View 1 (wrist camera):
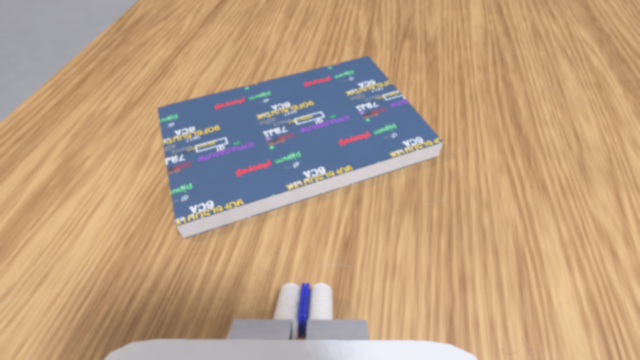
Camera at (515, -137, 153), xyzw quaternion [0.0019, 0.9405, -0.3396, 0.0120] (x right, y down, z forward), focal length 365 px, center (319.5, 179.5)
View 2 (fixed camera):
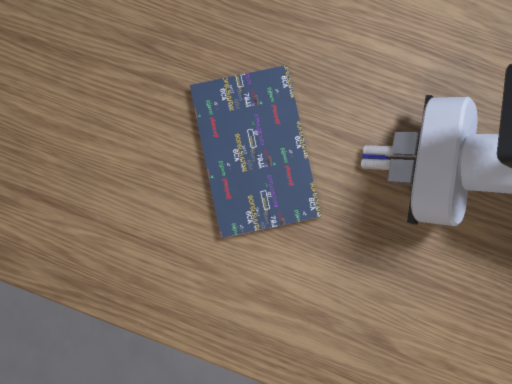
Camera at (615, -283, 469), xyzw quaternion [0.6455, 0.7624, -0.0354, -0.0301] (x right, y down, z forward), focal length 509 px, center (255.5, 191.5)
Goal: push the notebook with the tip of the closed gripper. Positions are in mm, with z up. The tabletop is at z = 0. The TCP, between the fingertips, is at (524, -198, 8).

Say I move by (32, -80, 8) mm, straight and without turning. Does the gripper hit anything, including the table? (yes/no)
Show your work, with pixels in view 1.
Path of the gripper's tip: (306, 293) to (249, 144)
Height above the table: 8 mm to 15 mm
After 48 mm, a finger hits the notebook at (249, 201).
Answer: yes

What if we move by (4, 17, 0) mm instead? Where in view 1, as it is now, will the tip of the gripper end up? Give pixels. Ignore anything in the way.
(293, 336)

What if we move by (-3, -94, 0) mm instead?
(316, 135)

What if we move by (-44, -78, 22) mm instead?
(396, 124)
